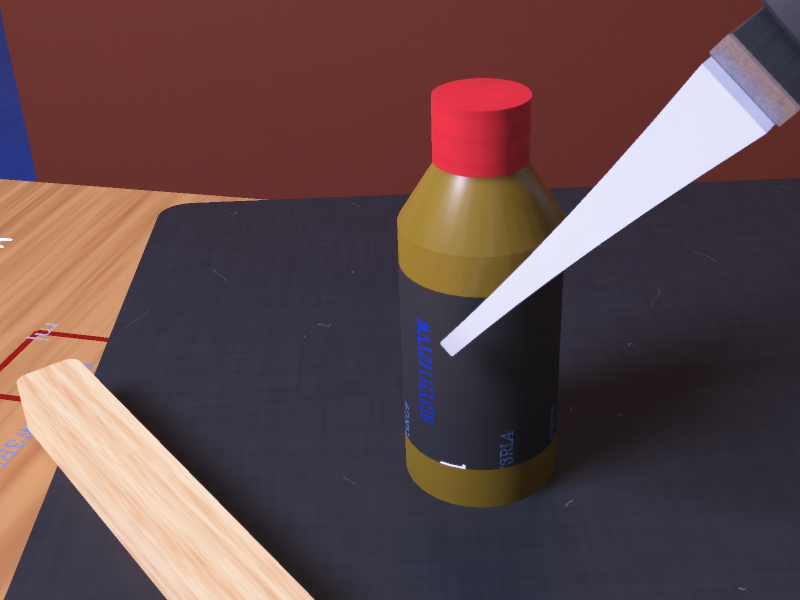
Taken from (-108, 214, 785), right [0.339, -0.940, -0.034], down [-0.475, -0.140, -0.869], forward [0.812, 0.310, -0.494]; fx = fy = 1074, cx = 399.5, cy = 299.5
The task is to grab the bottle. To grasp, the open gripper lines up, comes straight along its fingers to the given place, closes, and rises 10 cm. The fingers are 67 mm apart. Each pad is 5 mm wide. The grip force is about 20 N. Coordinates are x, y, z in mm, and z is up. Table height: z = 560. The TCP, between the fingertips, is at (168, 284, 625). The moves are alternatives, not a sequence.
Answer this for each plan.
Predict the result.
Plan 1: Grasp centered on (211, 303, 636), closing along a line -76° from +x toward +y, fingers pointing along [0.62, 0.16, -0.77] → It's held firmly, and lifts cleanly.
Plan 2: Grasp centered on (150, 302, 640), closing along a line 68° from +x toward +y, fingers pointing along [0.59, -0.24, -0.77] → It slips out as the fingers close.
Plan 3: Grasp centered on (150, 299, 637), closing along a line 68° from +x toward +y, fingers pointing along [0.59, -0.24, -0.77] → It slips out as the fingers close.
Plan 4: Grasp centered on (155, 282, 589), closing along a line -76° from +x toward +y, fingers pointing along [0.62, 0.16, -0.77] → It slips out as the fingers close.
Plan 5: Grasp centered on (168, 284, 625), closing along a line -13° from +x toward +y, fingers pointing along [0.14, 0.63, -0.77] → It's held firmly, and lifts cleanly.
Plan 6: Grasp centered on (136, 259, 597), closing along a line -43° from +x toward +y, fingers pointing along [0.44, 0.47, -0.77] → The fingers miss it, and close on air.
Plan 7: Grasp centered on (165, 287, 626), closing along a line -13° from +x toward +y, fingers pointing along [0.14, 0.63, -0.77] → It's held firmly, and lifts cleanly.
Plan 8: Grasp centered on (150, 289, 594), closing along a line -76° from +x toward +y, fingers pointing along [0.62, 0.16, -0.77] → A finger catches its edge, and pushes it aside.
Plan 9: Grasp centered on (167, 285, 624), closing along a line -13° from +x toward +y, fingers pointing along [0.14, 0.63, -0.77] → It's held firmly, and lifts cleanly.
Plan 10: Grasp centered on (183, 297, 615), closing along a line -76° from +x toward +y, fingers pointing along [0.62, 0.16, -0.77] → It's held firmly, and lifts cleanly.
